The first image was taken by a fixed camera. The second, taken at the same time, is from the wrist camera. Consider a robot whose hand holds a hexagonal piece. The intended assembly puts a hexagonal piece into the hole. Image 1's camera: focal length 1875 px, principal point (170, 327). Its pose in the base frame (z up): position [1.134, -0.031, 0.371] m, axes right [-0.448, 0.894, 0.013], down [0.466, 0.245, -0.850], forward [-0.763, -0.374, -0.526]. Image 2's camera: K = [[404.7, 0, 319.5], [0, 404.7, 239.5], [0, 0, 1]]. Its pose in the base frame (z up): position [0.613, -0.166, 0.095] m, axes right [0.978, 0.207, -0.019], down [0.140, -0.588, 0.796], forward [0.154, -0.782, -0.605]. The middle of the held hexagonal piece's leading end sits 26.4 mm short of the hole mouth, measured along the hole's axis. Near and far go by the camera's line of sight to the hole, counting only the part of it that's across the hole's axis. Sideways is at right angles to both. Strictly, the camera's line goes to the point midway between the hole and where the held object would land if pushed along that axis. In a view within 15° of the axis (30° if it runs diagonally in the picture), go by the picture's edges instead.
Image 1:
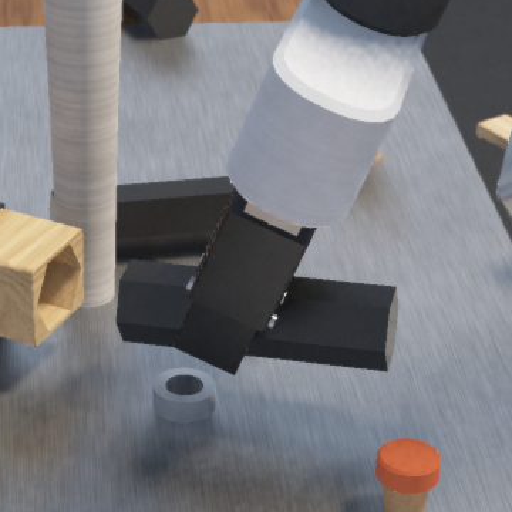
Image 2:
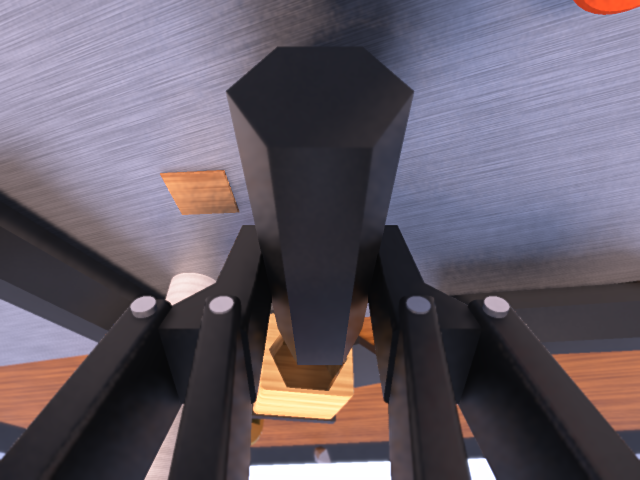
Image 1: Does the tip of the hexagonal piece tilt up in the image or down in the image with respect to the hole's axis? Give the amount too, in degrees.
down, 9 degrees
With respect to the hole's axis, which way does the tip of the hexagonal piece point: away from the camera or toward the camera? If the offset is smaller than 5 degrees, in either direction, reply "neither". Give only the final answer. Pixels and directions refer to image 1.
toward
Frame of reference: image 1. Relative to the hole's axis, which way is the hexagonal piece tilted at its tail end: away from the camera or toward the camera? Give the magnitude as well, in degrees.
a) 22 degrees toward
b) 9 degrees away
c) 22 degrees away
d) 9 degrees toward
b
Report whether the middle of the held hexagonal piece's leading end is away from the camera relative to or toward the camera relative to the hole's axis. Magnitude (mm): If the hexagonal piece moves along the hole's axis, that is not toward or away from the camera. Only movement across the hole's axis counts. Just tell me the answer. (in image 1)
away, 0.2 mm
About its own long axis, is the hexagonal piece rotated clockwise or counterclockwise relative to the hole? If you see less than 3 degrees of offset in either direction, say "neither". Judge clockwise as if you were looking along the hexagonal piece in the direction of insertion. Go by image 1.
neither
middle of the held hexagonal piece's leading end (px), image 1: (127, 300)
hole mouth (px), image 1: (59, 287)
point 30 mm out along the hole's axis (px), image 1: (134, 308)
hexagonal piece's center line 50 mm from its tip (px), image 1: (267, 315)
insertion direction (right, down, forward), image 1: [-0.89, -0.25, 0.37]
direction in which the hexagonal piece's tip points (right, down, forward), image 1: [-0.97, -0.11, 0.23]
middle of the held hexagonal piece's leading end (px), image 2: (320, 328)
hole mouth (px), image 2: (309, 353)
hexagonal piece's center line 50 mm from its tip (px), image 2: (320, 247)
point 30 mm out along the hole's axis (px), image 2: (325, 320)
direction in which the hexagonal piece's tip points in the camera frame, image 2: [0.00, 0.57, 0.82]
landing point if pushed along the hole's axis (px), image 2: (306, 356)
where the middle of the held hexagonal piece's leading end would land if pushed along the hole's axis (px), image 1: (60, 282)
